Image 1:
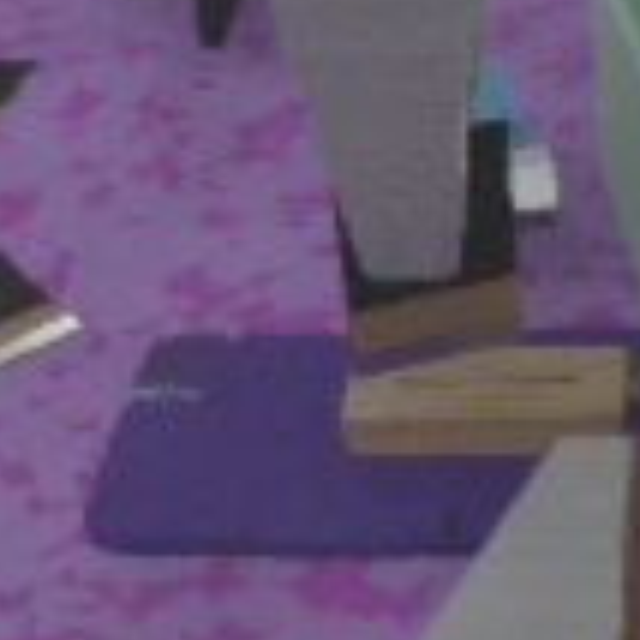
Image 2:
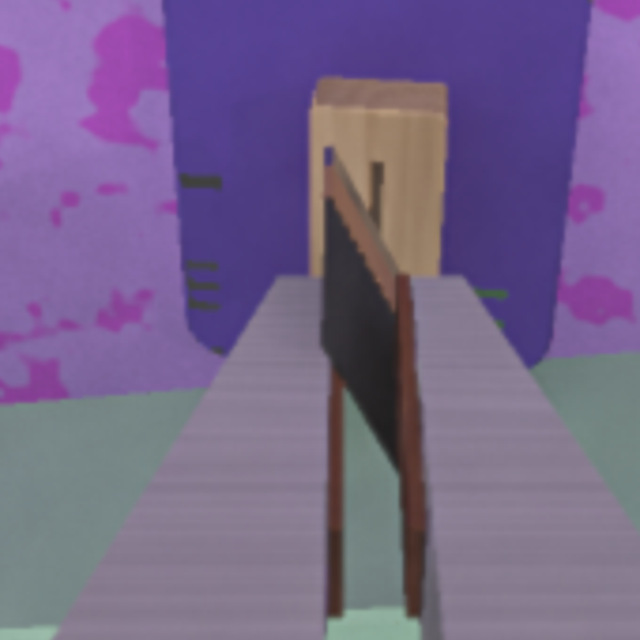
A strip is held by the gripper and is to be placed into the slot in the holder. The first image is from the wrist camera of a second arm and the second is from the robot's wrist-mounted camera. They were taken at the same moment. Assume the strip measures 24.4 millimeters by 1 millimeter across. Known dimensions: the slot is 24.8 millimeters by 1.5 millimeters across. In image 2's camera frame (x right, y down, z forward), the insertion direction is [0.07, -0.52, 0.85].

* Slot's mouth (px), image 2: [374, 249]
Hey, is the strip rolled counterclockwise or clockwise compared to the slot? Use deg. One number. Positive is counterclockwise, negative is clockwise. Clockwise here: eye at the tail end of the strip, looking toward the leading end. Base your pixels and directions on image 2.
25
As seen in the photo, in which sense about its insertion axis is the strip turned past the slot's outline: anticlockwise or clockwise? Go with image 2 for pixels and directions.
anticlockwise
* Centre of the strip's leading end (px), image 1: [440, 357]
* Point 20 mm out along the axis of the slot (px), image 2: [360, 363]
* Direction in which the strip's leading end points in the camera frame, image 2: [-0.02, -0.51, 0.86]
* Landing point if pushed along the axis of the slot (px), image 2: [374, 208]
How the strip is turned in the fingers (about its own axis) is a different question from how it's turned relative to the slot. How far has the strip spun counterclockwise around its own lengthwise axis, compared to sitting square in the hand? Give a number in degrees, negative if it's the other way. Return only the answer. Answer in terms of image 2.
25
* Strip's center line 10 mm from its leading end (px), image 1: [433, 293]
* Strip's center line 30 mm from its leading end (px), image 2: [377, 413]
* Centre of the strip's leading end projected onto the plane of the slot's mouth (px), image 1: [442, 380]
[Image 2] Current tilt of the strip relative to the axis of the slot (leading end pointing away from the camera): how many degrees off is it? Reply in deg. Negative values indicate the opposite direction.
1
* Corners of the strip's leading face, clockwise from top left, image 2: [324, 147], [332, 144], [416, 302], [408, 305]
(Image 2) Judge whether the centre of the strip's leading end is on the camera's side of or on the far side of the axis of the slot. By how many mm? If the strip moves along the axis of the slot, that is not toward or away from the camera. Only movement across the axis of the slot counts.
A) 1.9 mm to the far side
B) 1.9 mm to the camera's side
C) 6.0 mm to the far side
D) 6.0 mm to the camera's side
D
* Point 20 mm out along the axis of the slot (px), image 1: [474, 256]
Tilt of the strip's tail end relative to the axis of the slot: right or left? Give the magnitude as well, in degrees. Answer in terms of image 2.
Right, 5°
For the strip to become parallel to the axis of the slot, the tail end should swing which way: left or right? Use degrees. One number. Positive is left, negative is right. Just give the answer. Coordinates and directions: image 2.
5
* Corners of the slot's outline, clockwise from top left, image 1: [397, 377], [575, 374], [575, 381], [396, 383]
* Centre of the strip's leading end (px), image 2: [372, 228]
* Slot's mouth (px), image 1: [485, 379]
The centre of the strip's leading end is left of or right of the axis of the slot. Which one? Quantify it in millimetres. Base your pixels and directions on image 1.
Left, 6.0 mm
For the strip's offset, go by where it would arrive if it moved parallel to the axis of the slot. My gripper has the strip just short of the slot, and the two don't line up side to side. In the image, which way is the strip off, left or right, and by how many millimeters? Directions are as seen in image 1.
Left, 6.0 mm
